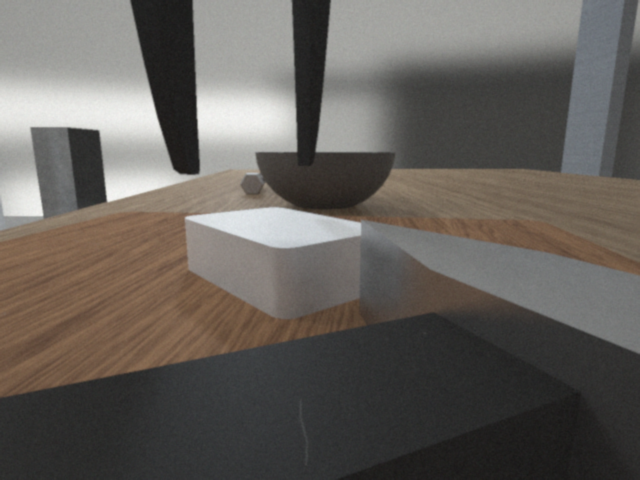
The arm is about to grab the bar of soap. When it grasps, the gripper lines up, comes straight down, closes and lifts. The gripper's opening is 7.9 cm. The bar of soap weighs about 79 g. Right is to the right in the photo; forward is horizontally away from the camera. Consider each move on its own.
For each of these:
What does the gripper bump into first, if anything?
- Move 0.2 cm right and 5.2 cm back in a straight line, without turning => Nothing
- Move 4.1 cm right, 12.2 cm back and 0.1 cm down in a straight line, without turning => Nothing
